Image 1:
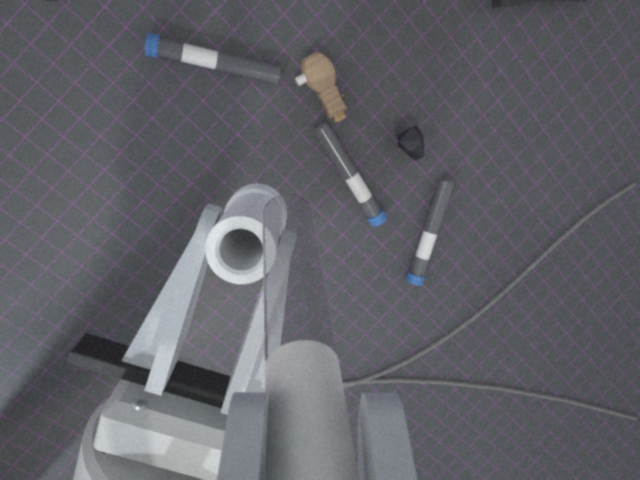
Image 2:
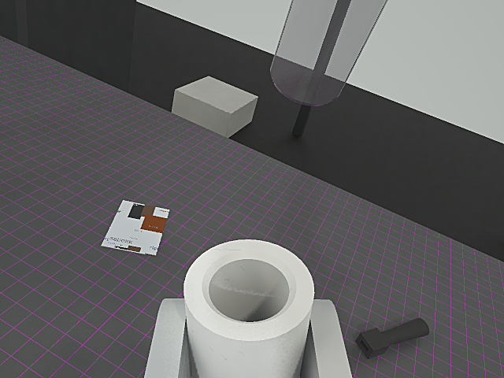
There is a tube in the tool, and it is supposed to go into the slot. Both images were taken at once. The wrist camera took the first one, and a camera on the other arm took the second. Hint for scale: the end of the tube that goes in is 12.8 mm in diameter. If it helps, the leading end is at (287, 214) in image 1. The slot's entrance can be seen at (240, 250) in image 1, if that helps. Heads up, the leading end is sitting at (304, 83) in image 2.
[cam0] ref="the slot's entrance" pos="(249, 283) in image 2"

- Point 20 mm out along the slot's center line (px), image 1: (231, 270)
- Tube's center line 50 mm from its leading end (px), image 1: (302, 367)
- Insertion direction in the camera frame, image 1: [-0.03, -0.25, 0.97]
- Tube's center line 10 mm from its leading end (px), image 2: (325, 32)
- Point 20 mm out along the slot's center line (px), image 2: (253, 186)
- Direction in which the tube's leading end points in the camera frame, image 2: [-0.22, 0.58, 0.78]
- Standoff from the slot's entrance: 27.1 mm
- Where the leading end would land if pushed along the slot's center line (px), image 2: (290, 206)
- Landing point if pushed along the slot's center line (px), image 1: (290, 196)

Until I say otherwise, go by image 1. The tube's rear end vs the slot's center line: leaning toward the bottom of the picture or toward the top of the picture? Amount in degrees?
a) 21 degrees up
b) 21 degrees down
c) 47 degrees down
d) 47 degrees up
b

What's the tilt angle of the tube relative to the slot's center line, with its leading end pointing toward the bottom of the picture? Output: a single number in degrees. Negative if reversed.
-21

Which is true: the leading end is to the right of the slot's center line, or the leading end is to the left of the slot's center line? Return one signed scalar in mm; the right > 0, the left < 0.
15.7

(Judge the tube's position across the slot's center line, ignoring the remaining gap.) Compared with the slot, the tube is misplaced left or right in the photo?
Right

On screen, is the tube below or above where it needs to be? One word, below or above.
above

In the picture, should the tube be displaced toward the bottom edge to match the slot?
Yes

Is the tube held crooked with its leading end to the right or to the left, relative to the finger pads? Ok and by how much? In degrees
Left, 5 degrees

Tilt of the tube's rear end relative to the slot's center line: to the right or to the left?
Right

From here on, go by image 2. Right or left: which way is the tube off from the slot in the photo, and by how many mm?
Right, 6.6 mm

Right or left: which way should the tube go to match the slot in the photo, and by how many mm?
Left, 6.6 mm
